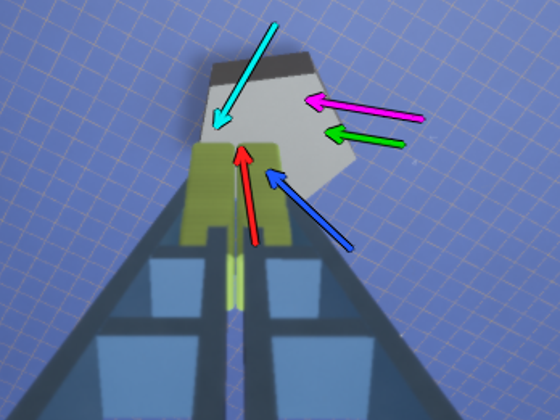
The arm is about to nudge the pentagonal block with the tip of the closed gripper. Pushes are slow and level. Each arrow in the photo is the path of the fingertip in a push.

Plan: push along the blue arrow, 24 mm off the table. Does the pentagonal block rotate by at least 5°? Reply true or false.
true
